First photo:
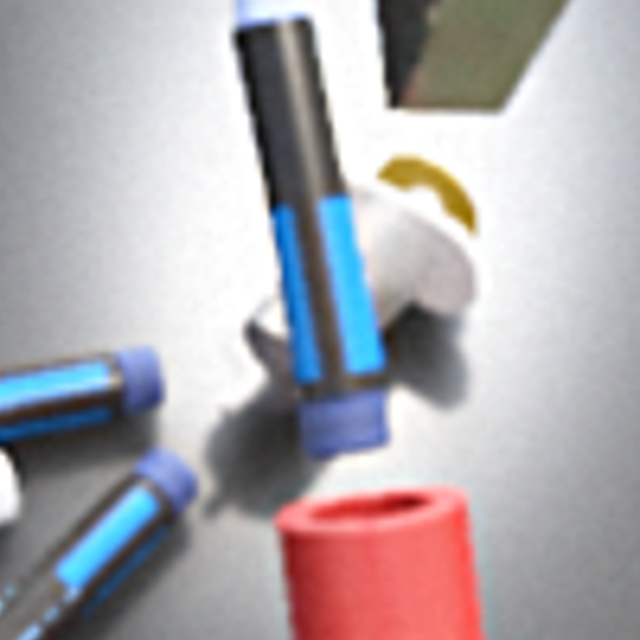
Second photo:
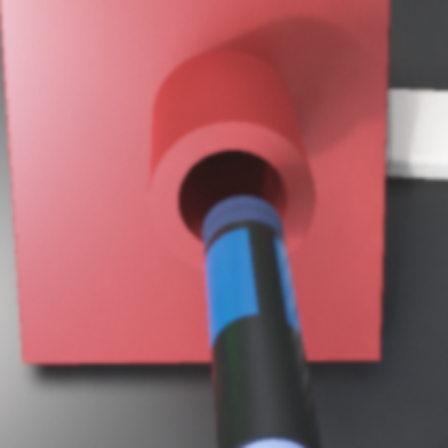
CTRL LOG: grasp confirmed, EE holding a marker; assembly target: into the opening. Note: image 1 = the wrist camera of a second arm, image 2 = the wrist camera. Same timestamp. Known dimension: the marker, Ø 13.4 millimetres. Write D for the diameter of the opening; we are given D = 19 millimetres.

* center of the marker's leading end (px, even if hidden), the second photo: (242, 229)
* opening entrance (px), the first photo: (370, 507)
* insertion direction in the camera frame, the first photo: [0.16, 0.97, 0.20]
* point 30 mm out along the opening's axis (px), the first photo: (344, 308)
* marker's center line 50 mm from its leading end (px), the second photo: (264, 405)
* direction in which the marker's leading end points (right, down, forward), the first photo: [0.18, 0.98, 0.10]
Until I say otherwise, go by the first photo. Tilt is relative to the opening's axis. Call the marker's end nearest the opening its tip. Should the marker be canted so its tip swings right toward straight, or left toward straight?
Left
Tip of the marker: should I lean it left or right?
Left.
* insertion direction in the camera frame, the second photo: [0.05, -0.32, 0.95]
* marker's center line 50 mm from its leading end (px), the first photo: (291, 123)
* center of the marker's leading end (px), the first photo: (351, 454)
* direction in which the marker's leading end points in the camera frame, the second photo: [0.04, -0.41, 0.91]
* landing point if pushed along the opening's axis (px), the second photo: (240, 210)
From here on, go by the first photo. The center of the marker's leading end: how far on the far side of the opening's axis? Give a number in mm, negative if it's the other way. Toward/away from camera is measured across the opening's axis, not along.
+1.5
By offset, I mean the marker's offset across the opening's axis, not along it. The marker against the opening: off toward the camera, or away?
away
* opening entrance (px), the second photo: (232, 200)
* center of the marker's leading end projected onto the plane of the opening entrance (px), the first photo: (358, 507)
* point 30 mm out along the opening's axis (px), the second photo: (240, 273)
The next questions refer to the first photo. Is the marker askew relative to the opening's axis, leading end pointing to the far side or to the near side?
near side
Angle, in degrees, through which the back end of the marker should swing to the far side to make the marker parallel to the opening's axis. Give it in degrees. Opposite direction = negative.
-5
